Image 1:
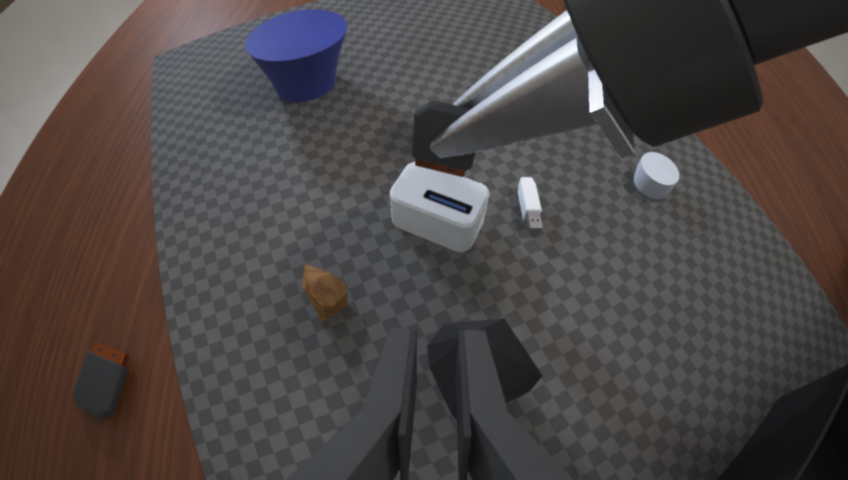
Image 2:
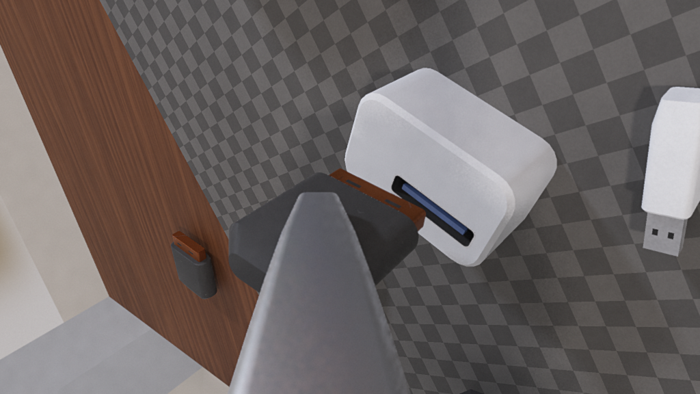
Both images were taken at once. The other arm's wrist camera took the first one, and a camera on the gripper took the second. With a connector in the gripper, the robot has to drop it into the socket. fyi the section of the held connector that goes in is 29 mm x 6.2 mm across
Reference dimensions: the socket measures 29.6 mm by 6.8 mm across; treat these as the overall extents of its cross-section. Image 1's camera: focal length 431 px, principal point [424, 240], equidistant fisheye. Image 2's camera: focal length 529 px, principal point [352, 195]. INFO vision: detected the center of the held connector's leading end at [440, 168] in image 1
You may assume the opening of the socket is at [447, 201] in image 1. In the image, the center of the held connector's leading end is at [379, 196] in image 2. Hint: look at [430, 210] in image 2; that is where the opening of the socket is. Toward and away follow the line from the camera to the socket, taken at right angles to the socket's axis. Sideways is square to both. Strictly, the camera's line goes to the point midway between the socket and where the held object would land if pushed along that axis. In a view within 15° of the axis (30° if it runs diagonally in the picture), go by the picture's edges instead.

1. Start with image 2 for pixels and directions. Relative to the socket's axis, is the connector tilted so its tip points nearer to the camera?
no
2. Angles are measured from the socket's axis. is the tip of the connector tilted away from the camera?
yes
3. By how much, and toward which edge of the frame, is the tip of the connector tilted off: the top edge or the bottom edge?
2° toward the top edge
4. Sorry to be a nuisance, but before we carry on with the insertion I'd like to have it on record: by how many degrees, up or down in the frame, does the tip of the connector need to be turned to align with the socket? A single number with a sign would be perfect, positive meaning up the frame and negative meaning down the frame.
-2°
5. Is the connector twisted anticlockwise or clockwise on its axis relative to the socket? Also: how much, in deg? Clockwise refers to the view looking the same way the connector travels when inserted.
anticlockwise, 11°
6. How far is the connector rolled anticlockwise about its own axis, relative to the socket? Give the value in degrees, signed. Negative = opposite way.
11
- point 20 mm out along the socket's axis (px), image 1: [449, 179]
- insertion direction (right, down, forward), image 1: [-0.01, 0.54, 0.84]
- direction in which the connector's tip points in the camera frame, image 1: [-0.08, 0.55, 0.83]
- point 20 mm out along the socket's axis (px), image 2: [389, 243]
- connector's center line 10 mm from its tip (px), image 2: [357, 213]
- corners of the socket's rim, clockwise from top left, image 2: [396, 173], [475, 233], [467, 248], [390, 189]
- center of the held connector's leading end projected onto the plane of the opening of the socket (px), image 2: [414, 172]
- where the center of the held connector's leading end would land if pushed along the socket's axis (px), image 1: [439, 186]
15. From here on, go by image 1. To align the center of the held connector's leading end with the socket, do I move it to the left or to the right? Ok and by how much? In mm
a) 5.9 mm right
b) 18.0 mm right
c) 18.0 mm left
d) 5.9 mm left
a
